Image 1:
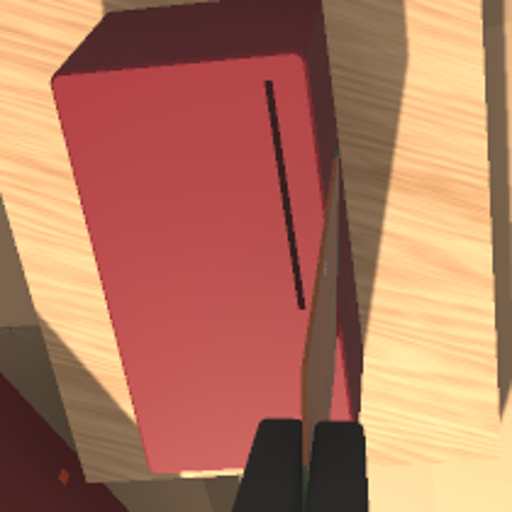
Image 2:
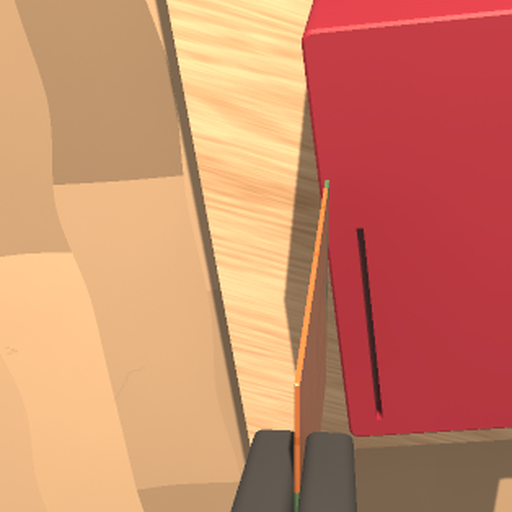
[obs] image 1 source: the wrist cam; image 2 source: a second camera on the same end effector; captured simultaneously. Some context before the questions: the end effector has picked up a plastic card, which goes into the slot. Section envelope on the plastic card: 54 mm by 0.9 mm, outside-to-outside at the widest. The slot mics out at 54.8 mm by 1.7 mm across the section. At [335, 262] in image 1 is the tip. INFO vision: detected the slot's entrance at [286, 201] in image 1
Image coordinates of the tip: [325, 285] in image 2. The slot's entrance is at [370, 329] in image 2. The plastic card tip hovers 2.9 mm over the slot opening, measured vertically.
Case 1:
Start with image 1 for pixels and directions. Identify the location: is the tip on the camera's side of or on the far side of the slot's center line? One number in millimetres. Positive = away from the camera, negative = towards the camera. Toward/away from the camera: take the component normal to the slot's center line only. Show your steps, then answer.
Image 1: tip at [335, 262], slot at [286, 201]
Image 2: tip at [325, 285], slot at [370, 329]
Let g be the gap along the axis, d the offset away from image 1's camera, and s the offset to the right in image 1
s ≈ 13.1 mm
In image 1 it looks 10.7 mm out along the axis: 0.42 g + 0.91 d - 0.06 s = 10.7
In image 2 it looks -10.0 mm out along the axis: 0.49 g - 0.86 d - 0.13 s = -10.0
Solving: g = 2.9 mm, d = 11.3 mm
Answer: 11.3
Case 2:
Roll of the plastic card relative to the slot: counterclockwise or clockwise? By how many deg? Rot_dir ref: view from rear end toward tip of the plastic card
7° clockwise
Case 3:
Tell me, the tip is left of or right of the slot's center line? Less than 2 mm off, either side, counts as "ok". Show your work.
Tip at [335, 262], slot at [286, 201]
Gap along the axis ≈ 2.9 mm
Pushed straight in, it lands at [336, 257]
Its miss has a component of 58.5 px right
Scale that way ≈ 4.47 px/mm
Offset = 58.5 / 4.47 = 13.1 mm
Answer: Right
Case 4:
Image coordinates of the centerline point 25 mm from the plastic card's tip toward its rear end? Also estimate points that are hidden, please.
[328, 318]
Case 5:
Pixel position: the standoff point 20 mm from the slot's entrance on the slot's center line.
[277, 241]
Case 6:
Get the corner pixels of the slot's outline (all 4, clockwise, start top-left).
[264, 84], [272, 83], [305, 306], [298, 307]
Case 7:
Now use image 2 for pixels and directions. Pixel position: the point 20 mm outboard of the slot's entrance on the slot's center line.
[368, 371]
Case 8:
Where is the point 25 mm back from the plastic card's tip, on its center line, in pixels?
[319, 337]
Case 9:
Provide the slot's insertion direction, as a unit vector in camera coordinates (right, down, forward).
[0.05, -0.53, 0.84]
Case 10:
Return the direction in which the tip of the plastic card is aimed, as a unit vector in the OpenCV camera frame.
[0.05, -0.53, 0.84]
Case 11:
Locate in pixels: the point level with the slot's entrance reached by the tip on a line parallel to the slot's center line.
[326, 280]
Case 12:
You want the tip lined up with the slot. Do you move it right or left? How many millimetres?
11.8 mm right
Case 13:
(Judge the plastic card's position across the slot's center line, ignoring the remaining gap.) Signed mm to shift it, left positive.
-11.8 mm
